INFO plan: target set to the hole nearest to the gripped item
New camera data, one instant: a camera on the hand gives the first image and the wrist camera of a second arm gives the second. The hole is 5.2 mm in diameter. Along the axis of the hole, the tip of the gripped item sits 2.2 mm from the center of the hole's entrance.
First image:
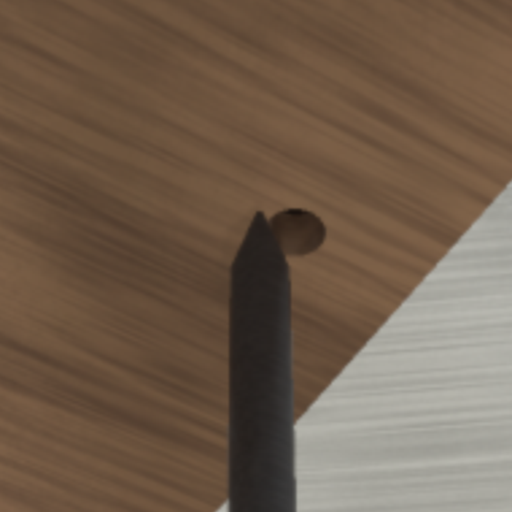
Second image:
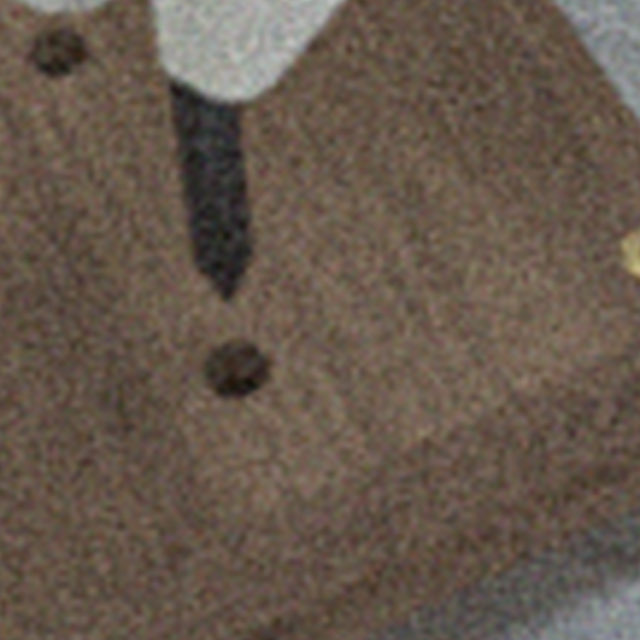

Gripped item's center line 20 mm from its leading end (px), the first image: (261, 386)
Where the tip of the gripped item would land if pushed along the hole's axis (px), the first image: (260, 197)
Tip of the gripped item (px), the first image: (259, 214)
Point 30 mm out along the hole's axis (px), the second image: (195, 134)
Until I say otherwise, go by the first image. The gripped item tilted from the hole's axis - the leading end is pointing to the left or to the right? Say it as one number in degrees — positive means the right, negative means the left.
-2
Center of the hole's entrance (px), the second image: (237, 369)
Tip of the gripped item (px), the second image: (229, 300)
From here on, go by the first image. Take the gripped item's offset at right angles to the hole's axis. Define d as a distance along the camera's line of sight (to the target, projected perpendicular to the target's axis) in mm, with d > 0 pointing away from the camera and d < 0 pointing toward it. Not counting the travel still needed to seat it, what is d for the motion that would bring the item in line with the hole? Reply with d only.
3.6
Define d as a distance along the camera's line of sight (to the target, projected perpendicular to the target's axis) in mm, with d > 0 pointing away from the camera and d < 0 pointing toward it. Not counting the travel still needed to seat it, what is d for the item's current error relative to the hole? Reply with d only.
-3.6
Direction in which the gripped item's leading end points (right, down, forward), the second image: [0.03, 0.65, 0.76]
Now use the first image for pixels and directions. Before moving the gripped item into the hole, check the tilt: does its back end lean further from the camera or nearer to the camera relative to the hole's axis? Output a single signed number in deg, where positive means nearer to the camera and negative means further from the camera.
0
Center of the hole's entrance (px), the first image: (295, 232)
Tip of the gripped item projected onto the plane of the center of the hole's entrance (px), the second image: (232, 316)
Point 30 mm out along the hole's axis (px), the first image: (288, 501)
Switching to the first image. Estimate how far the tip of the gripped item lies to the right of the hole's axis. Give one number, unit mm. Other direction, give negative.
-3.0
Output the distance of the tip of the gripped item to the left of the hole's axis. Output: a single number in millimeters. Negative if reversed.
3.0
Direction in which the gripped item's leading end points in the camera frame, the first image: [-0.01, -0.68, 0.73]
